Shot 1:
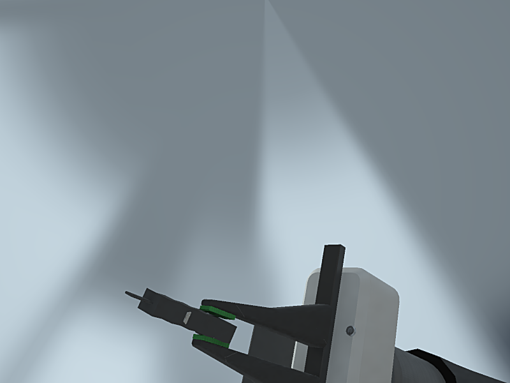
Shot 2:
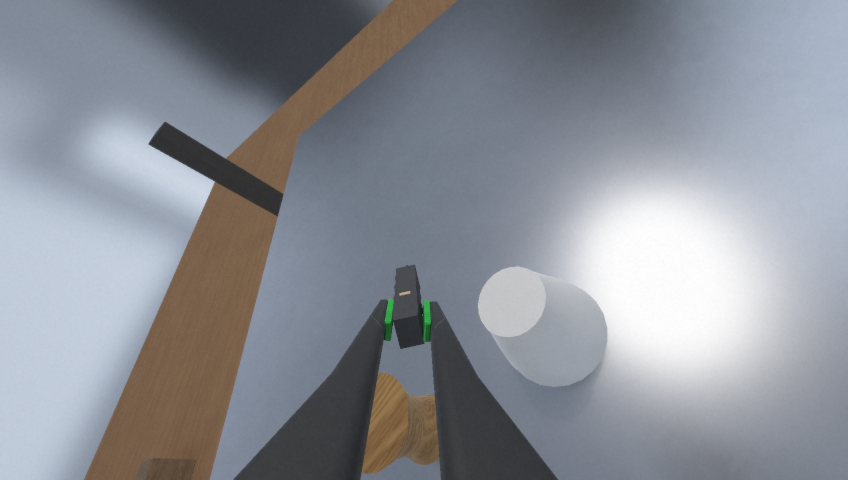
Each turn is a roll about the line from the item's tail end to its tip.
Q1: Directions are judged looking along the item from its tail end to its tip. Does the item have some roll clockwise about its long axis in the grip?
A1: no

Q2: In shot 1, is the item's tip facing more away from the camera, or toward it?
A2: toward
